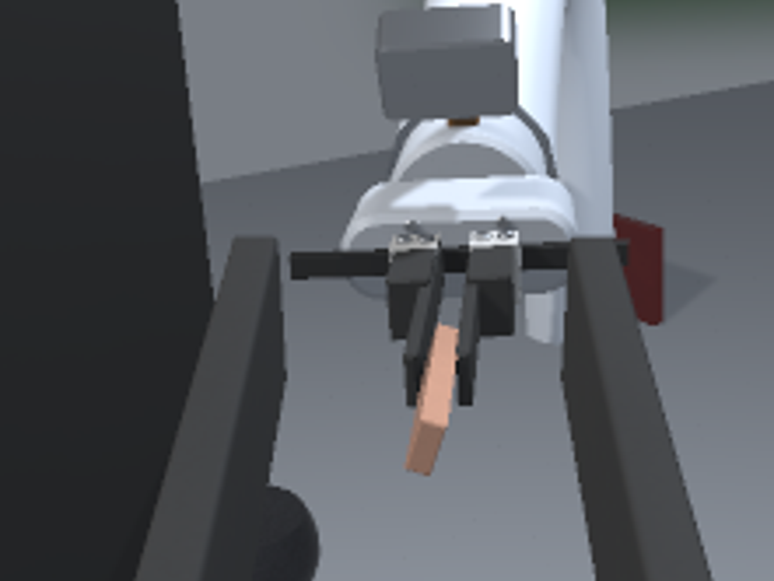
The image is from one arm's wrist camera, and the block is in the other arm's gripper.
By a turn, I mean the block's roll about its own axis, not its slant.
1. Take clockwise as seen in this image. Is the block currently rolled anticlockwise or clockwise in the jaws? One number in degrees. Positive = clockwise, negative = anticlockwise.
20
